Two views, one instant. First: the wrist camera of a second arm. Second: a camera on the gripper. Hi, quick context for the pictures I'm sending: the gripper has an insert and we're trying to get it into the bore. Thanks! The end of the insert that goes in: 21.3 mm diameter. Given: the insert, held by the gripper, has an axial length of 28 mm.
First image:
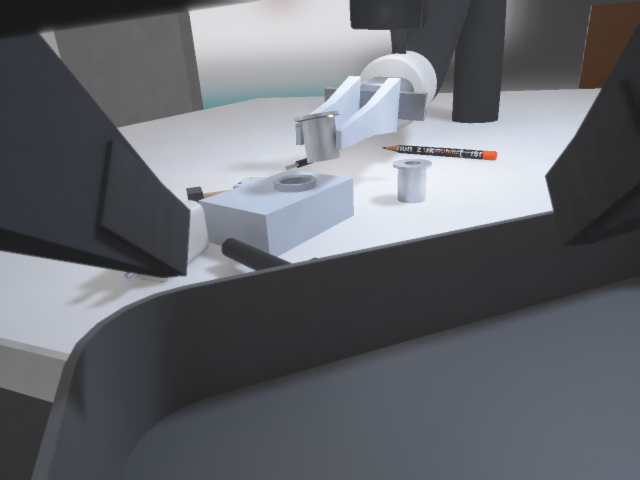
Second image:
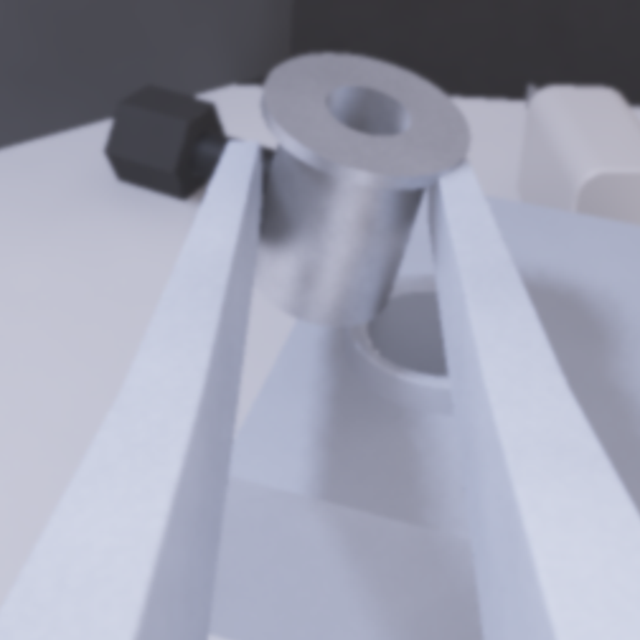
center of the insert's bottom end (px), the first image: x=324, y=160
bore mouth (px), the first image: x=294, y=179
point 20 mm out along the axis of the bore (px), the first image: x=292, y=148
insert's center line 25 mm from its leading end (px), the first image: x=317, y=120
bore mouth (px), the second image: x=437, y=324
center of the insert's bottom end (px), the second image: x=320, y=272
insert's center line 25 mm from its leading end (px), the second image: x=362, y=129
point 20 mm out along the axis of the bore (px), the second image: x=451, y=209
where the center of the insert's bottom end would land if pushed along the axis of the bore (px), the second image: x=314, y=342
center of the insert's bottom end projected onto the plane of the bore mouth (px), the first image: x=325, y=178
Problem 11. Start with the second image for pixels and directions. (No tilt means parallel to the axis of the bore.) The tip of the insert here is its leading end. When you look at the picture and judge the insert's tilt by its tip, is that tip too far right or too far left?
The tip is too far left.
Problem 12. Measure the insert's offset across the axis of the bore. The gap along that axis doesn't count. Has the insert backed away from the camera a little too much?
No
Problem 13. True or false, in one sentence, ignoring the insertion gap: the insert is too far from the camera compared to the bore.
False, it is not too far from the camera.
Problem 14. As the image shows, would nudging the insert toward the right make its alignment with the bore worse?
No
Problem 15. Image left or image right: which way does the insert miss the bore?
Image left
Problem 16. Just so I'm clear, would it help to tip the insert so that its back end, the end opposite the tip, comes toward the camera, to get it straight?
No
